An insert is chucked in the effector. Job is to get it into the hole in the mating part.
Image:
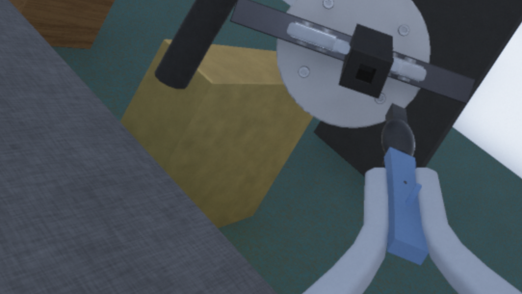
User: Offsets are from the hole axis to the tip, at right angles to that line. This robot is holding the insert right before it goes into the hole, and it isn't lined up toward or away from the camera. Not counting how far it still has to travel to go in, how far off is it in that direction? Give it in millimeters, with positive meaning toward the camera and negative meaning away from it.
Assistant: -10 mm

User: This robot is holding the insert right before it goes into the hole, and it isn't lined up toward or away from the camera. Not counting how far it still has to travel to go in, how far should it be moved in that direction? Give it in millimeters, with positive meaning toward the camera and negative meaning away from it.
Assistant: +10 mm

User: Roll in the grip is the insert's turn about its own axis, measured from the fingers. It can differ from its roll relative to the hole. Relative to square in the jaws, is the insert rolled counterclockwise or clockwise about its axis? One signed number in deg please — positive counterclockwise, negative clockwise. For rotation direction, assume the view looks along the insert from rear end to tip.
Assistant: -26

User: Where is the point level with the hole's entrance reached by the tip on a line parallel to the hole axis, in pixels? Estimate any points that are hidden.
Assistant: x=395, y=108

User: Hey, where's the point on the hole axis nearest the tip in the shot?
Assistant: x=365, y=77

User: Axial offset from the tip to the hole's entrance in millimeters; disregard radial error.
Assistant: 2 mm

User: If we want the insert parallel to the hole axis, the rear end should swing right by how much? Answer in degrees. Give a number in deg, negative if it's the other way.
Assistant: -1

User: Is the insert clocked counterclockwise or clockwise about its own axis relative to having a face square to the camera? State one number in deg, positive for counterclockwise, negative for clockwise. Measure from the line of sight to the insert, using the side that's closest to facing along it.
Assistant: -32

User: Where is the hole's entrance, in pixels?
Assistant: x=365, y=74

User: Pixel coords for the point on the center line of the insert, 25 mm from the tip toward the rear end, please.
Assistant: x=399, y=162

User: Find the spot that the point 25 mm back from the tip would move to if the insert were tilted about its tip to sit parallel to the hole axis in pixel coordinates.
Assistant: x=397, y=163

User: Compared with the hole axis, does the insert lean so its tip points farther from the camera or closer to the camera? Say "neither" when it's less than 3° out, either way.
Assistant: neither

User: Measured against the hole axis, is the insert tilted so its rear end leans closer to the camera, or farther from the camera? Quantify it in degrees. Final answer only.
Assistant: 1° closer

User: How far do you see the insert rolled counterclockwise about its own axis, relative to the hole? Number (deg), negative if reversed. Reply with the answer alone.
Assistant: -6

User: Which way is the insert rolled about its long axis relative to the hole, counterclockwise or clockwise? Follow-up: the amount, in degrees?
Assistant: 6° clockwise

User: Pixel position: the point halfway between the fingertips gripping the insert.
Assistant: x=400, y=173

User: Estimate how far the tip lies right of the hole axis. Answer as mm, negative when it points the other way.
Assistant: 8

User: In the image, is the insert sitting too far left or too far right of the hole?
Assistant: Right

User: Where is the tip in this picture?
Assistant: x=395, y=111
